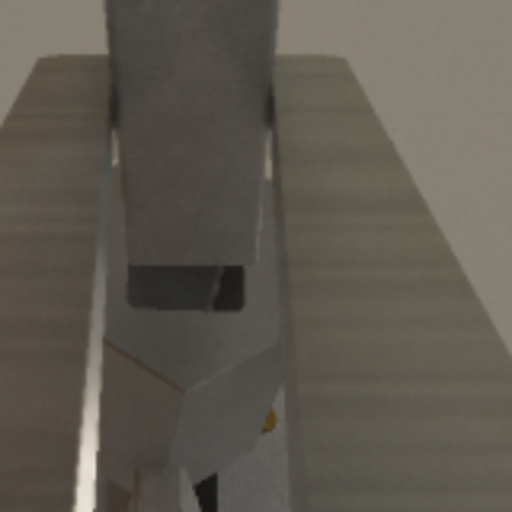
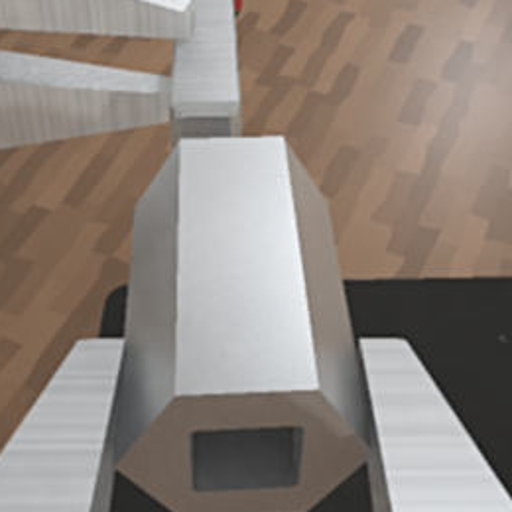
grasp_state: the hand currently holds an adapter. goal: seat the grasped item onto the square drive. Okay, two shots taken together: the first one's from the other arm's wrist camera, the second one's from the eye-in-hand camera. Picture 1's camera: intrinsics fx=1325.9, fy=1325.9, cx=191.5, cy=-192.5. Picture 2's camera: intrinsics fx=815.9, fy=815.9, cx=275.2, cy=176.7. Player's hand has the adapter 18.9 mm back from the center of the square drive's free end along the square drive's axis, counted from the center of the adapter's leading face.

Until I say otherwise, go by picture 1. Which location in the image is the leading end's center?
(186, 252)

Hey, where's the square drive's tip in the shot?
(191, 212)

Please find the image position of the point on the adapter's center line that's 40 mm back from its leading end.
(160, 374)

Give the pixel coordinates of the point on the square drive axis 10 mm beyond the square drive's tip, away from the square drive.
(191, 254)

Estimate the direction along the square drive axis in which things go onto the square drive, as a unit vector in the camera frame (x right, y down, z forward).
[0.00, -0.67, -0.74]

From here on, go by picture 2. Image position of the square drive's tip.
(205, 137)

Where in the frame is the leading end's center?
(231, 203)

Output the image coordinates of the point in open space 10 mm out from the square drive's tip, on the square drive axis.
(205, 169)

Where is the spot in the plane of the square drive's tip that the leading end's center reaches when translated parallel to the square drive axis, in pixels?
(229, 140)

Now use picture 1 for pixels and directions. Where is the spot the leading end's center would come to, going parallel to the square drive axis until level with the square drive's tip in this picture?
(185, 174)

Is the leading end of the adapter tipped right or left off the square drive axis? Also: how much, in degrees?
Right, 5°

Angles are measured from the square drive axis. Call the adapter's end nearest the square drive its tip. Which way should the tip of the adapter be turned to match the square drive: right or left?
Left

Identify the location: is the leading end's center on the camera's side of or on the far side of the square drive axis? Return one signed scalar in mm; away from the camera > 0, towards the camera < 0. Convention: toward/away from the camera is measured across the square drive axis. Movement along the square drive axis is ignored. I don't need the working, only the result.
4.1

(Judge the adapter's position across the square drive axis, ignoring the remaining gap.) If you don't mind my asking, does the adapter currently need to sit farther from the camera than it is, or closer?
closer

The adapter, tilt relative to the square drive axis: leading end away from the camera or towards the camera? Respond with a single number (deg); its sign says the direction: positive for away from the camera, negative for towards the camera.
-1

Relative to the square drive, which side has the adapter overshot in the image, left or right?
Left

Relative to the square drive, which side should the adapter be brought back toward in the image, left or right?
Right

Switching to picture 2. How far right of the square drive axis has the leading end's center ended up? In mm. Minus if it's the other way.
4.1
